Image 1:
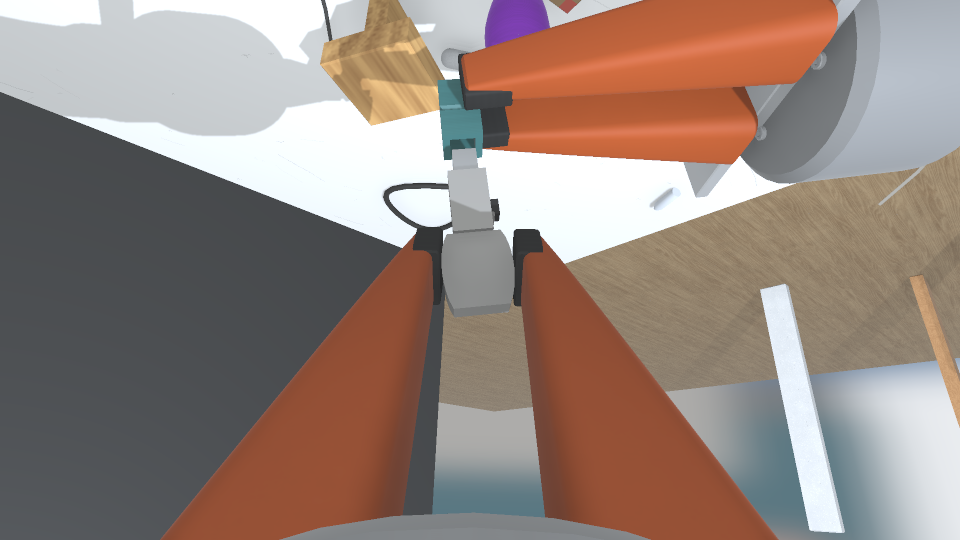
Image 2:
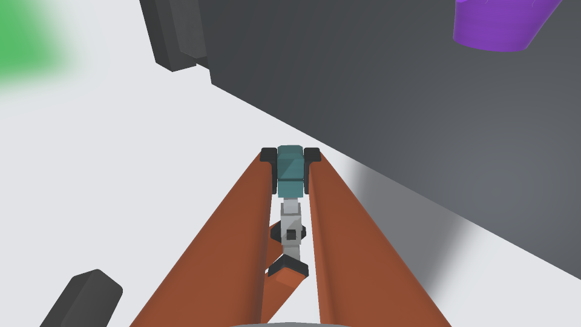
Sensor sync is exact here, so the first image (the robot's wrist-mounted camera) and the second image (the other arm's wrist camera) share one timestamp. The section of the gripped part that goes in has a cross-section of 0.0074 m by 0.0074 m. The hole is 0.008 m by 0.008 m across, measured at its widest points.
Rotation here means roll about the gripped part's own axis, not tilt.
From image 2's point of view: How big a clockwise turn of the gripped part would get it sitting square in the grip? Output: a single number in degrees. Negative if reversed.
+1
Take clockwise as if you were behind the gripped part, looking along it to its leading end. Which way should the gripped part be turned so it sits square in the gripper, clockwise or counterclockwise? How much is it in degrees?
1 degree counterclockwise
